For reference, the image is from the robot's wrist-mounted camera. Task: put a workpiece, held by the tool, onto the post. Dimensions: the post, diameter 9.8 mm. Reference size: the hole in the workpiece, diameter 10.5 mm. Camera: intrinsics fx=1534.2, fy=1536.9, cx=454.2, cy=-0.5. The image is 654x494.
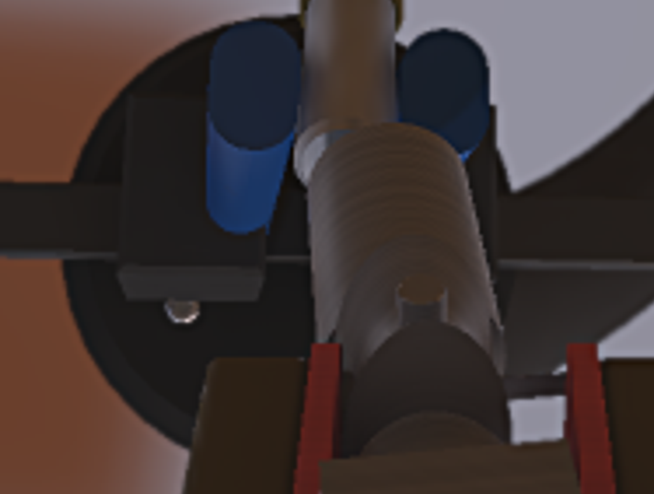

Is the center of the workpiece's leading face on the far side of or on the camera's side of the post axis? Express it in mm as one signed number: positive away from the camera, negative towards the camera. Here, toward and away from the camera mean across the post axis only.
-0.7
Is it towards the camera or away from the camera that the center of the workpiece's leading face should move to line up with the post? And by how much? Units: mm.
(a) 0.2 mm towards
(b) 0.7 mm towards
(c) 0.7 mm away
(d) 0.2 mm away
c
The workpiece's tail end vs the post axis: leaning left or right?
right
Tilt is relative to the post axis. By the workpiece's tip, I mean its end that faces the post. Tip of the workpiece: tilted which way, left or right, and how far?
5° to the left
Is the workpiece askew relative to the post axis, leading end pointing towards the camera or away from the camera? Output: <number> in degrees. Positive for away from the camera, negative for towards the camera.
+1
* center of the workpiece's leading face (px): x=387, y=188
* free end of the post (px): x=344, y=164
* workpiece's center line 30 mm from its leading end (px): x=422, y=423
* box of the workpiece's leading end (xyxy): [307, 121, 465, 253]
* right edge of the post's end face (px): x=387, y=165
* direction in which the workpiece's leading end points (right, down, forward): [-0.13, -0.47, 0.87]
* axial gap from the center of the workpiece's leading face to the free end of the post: 4.6 mm
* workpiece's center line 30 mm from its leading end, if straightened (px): x=386, y=431
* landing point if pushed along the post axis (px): x=387, y=158
